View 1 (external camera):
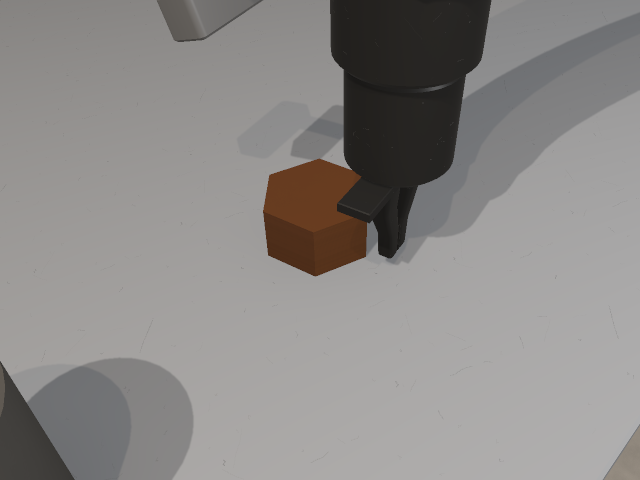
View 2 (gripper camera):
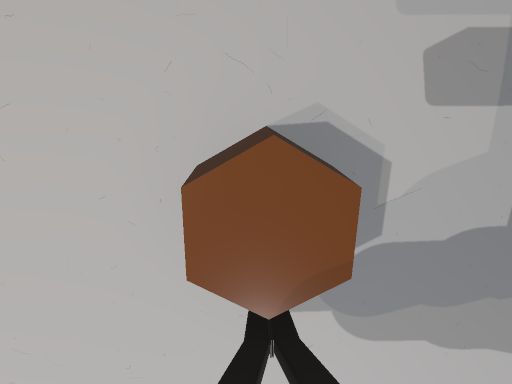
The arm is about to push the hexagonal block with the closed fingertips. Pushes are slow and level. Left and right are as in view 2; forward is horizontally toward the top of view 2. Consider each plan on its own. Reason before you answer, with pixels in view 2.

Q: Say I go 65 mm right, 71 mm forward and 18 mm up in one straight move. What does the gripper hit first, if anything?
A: Path of the gripper's tip: (268, 317) to (458, 178)
Height above the table: 15 mm to 33 mm
After 19 mm, a finger hits the hexagonal block at (279, 306).
Answer: The hexagonal block

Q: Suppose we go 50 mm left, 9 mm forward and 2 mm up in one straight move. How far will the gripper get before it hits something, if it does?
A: Path of the gripper's tip: (268, 317) to (158, 304)
Height above the table: 15 mm to 17 mm
Nothing is in the way.
Answer: All the way

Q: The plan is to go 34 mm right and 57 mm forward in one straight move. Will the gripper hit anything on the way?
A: Path of the gripper's tip: (268, 317) to (351, 201)
Height above the table: 15 mm to 15 mm
After 13 mm, a finger hits the hexagonal block at (268, 319).
Answer: Yes
